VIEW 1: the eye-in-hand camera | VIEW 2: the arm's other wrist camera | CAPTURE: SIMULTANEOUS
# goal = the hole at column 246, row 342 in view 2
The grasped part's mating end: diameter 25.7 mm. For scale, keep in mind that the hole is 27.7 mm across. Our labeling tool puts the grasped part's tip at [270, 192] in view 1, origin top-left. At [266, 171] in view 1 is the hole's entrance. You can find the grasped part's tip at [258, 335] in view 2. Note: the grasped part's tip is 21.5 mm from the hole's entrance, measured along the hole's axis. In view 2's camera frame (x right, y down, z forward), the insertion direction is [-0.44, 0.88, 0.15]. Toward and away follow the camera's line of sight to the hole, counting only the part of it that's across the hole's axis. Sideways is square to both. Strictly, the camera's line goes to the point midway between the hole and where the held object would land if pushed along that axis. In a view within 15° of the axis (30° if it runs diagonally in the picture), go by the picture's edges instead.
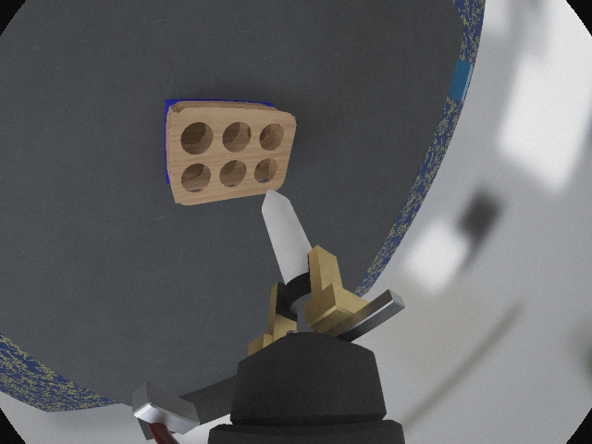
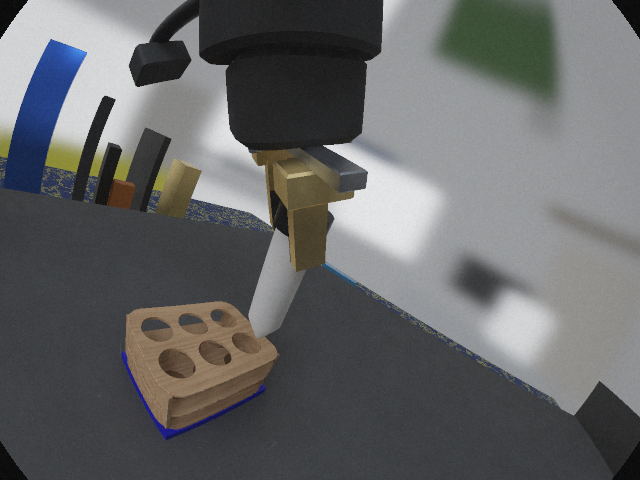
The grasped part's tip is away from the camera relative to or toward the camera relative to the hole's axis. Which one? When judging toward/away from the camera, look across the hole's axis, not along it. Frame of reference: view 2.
Toward
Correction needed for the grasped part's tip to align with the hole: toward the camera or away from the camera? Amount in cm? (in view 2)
Away, 1.10 cm
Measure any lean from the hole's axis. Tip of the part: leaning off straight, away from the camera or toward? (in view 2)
Away
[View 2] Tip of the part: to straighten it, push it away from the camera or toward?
Toward
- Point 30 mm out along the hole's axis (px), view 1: [282, 184]
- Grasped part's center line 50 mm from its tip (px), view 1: [284, 229]
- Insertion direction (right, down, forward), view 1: [-0.56, -0.57, 0.60]
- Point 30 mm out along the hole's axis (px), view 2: [257, 317]
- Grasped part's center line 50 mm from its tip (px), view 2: [274, 292]
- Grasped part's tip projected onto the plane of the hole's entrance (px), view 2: [250, 353]
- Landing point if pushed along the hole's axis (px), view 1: [259, 182]
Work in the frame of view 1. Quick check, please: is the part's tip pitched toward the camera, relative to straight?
No
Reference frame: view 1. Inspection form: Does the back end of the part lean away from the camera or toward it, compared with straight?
The back end leans 8° toward the camera.
